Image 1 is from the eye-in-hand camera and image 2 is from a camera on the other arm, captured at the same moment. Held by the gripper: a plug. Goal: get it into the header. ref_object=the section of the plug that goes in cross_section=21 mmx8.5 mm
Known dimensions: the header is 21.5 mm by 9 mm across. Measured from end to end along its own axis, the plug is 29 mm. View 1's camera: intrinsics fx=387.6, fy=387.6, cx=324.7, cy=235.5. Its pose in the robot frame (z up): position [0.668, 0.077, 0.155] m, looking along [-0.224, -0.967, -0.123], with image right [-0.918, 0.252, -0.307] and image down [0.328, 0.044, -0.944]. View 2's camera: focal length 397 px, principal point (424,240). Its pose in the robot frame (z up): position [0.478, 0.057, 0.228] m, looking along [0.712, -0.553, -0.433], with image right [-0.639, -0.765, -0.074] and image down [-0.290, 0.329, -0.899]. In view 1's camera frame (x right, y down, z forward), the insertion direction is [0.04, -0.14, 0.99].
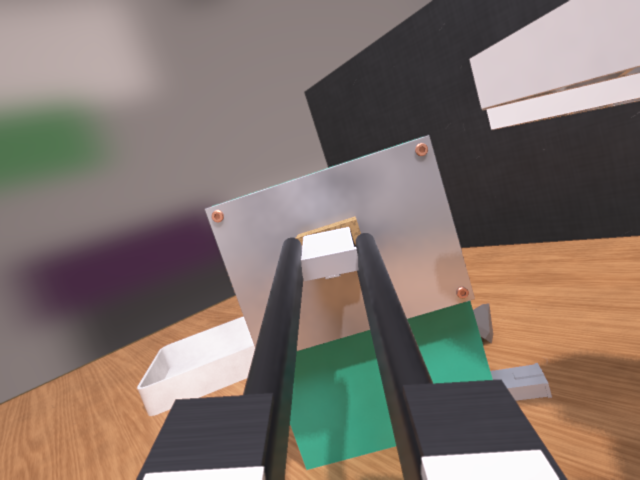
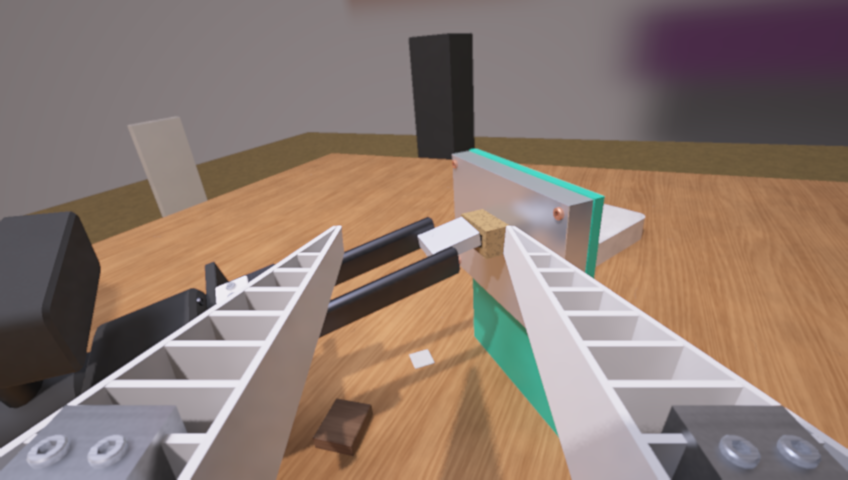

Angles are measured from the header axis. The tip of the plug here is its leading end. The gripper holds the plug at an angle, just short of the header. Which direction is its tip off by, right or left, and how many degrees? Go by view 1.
Left, 3 degrees

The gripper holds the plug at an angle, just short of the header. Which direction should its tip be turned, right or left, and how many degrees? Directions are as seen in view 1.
Right, 3 degrees

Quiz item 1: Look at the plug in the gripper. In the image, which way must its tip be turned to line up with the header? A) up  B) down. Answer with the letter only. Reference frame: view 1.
B

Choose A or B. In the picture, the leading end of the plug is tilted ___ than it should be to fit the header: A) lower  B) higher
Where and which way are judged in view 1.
B

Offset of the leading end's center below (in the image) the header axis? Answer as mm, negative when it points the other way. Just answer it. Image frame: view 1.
-3

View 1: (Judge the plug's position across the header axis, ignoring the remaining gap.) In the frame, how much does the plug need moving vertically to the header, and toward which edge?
3 mm, toward the bottom edge

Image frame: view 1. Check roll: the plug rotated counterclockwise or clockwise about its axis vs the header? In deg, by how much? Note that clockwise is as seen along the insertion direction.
Clockwise, 6°

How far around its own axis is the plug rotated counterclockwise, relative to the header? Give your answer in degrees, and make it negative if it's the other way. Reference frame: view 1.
-6

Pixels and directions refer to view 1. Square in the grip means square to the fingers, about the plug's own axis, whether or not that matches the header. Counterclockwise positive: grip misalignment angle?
+8°

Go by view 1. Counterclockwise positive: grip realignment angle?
-8°
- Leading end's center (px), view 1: (328,240)
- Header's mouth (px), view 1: (331,247)
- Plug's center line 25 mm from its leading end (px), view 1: (329,260)
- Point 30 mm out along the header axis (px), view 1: (329,260)
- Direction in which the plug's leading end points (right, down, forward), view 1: [-0.01, -0.32, 0.95]
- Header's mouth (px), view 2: (473,235)
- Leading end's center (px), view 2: (471,230)
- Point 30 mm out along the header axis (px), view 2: (426,247)
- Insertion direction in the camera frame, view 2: [0.92, -0.23, 0.31]
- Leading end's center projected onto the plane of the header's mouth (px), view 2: (472,230)
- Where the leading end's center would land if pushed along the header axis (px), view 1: (328,239)

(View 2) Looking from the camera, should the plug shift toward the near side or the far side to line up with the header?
Far side

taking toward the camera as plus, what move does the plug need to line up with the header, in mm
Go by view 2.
-1 mm

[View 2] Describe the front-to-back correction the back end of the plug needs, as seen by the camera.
Leaning toward the camera

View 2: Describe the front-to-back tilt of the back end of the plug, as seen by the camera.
Leaning away from the camera
